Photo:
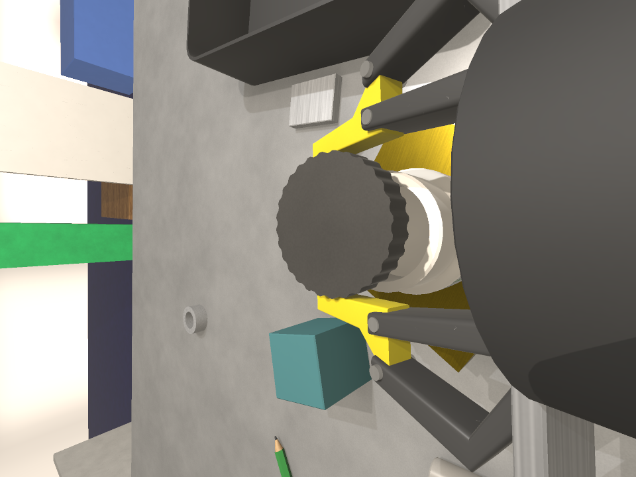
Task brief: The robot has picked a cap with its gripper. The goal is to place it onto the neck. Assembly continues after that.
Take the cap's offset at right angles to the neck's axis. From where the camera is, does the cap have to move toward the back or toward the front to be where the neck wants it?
front
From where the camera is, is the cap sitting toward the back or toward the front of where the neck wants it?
back
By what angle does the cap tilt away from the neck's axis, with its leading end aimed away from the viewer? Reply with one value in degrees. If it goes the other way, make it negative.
1
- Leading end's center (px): (344, 224)
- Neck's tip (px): (380, 231)
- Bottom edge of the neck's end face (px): (379, 289)
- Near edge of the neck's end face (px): (439, 232)
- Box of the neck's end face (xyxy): [334, 172, 438, 290]
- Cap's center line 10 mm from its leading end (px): (328, 225)
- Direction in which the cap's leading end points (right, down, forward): [0.64, -0.05, 0.76]
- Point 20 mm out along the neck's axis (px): (352, 232)
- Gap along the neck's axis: 12 mm
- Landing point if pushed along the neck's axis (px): (360, 225)
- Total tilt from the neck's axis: 2 deg
